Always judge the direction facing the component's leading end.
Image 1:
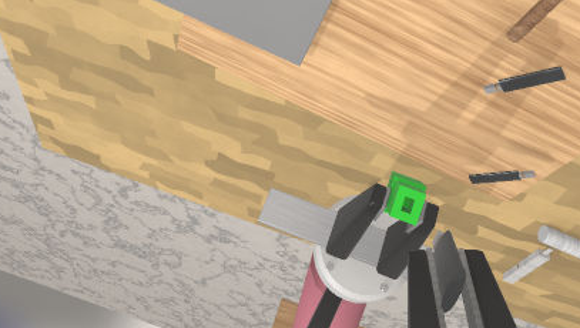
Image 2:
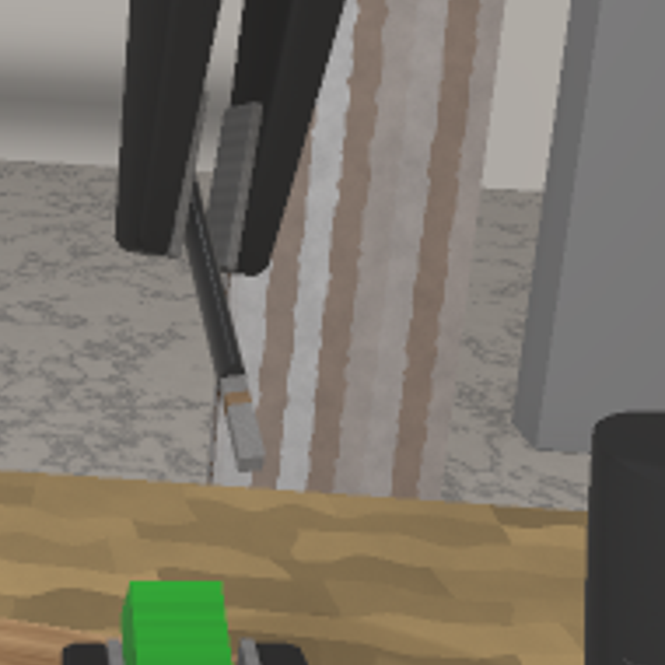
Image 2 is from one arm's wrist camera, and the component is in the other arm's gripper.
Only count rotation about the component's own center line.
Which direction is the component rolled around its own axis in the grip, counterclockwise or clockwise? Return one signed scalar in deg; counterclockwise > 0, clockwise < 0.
27.7
